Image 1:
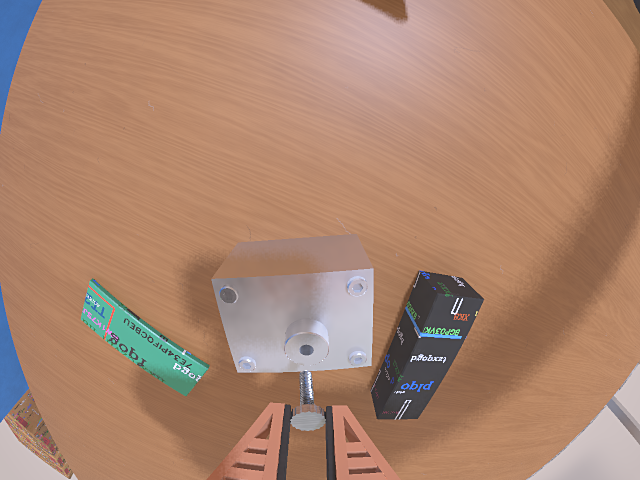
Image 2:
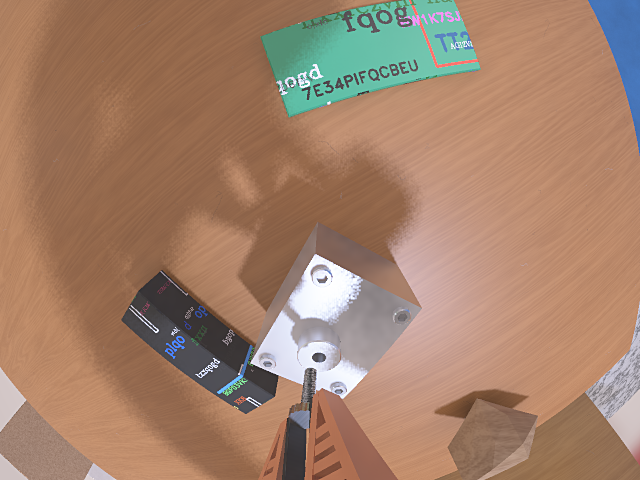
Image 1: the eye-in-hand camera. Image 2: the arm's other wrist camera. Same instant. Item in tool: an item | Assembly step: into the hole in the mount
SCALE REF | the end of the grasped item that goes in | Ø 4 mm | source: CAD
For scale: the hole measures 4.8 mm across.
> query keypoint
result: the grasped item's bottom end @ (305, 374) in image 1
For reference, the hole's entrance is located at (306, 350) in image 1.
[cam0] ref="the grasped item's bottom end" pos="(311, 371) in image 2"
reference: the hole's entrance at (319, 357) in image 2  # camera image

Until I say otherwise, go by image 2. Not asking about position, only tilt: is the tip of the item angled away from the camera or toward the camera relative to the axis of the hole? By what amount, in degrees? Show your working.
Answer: If it were straight, the item would be seen about 45° from end-on
It's seen about 47° from end-on
Its back end leans 47 - 45 = 2° away from the camera, so its tip points toward the camera
Final answer: Toward, 2°

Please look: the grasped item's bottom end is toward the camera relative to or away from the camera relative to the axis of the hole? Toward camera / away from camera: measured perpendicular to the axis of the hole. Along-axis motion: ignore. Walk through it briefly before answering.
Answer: Image 2: tip at (311, 371), hole at (319, 357)
Image 1: tip at (305, 374), hole at (306, 350)
Let g be the gap along the axis, d the offset away from image 2's camera, and s the offset to the right in image 2
s ≈ -2.4 mm
In image 2 it looks 4.5 mm out along the axis: 0.68 g + 0.74 d + 0.01 s = 4.5
In image 1 it looks 7.8 mm out along the axis: 0.65 g - 0.42 d - 0.63 s = 7.8
Solving: g = 8.5 mm, d = -1.7 mm
Final answer: Toward

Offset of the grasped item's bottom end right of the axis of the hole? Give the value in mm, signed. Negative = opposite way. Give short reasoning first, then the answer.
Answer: Tip at (311, 371), hole at (319, 357)
Gap along the axis ≈ 8.5 mm
Pushed straight in, it lands at (311, 353)
Its miss has a component of 7.2 px left
Scale that way ≈ 2.99 px/mm
Offset = 7.2 / 2.99 = 2.4 mm
Final answer: -2.4

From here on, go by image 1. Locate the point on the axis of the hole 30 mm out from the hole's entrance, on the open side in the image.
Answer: (305, 423)

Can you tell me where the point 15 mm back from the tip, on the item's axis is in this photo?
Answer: (307, 411)

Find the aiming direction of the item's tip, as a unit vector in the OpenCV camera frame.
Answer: [-0.08, -0.31, 0.95]

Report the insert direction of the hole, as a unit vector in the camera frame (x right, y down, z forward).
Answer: [-0.04, -0.30, 0.95]

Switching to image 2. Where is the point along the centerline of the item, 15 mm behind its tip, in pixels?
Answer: (307, 409)

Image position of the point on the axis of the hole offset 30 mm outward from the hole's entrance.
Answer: (317, 431)

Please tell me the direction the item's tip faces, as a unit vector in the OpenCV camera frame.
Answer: [0.03, -0.34, 0.94]

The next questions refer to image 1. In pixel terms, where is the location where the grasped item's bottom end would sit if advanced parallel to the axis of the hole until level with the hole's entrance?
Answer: (306, 356)
